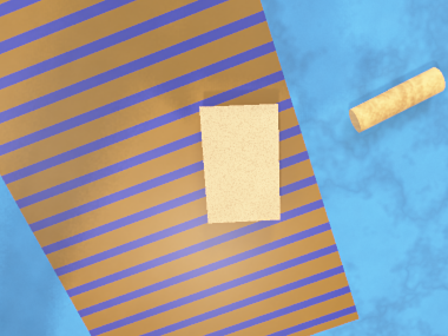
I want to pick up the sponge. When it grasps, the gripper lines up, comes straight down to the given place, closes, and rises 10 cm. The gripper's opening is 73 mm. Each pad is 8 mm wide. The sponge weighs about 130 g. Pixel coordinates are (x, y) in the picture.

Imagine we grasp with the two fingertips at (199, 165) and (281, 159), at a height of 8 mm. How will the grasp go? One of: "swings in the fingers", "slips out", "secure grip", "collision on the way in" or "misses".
secure grip
